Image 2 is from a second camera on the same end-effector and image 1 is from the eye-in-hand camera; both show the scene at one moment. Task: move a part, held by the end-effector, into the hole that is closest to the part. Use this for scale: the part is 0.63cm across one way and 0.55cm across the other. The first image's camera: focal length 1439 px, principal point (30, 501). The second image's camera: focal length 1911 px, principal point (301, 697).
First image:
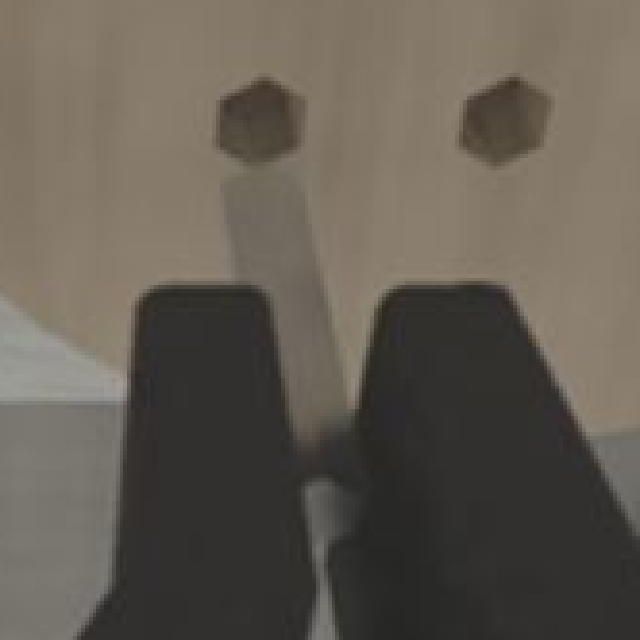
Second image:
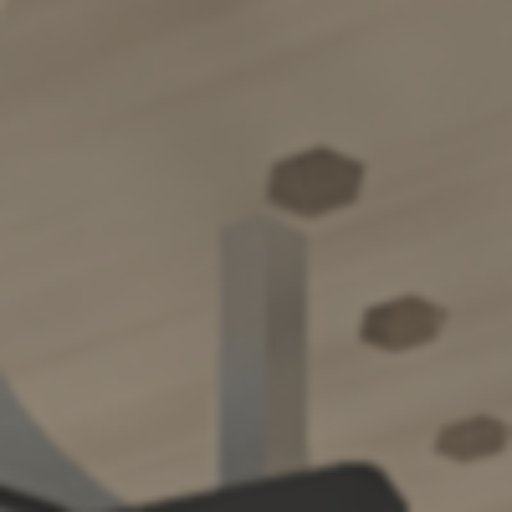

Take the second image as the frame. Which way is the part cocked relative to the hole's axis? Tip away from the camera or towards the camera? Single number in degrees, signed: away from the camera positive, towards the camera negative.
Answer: -2.1

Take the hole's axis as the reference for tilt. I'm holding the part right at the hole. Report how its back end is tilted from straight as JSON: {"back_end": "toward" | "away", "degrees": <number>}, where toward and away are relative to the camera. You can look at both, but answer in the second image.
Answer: {"back_end": "away", "degrees": 2.1}

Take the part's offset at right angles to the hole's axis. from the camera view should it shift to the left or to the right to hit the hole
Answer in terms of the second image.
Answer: to the right

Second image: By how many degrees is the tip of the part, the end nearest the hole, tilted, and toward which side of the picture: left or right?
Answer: 5.7° to the right

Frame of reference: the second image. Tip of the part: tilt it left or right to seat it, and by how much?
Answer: Left by 5.7°

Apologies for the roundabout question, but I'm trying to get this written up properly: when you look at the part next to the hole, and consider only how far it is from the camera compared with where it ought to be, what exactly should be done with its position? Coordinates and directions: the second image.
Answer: Move it closer to the camera

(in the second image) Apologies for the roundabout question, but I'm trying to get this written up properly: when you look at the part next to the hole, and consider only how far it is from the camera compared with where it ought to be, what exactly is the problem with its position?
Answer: It's too far from the camera
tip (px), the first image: (257, 198)
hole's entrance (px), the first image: (260, 124)
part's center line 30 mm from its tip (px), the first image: (315, 511)
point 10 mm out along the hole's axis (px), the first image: (278, 193)
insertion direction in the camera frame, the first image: [0.01, -0.64, 0.77]
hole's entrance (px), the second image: (314, 183)
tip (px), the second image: (261, 241)
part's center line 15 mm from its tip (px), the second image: (260, 443)
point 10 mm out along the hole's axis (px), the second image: (331, 308)
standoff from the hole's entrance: 3.2 mm
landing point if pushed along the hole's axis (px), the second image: (257, 201)
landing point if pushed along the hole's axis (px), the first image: (252, 176)

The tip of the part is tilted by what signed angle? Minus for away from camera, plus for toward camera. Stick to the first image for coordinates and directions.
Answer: +5.8°
